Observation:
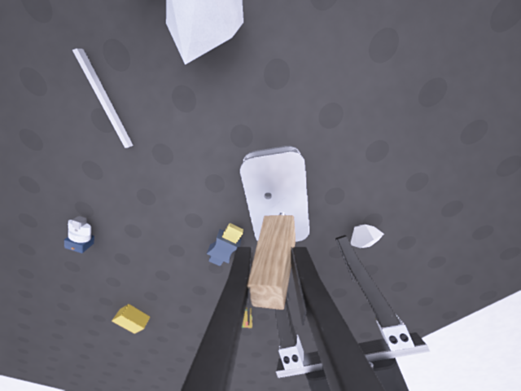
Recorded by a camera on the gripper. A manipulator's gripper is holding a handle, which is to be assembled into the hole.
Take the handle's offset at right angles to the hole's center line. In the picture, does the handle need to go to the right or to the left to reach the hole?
It needs to go to the left.

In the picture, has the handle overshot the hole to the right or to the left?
It has overshot to the right.

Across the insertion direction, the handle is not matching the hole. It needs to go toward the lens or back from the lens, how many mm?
Toward the lens, 9.9 mm.

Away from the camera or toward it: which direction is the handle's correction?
Toward the camera.

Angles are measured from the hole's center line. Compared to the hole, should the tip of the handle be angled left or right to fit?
Left.

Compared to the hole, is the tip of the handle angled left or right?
Right.

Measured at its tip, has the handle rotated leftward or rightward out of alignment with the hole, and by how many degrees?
Rightward, 10°

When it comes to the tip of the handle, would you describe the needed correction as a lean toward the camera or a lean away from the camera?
Toward
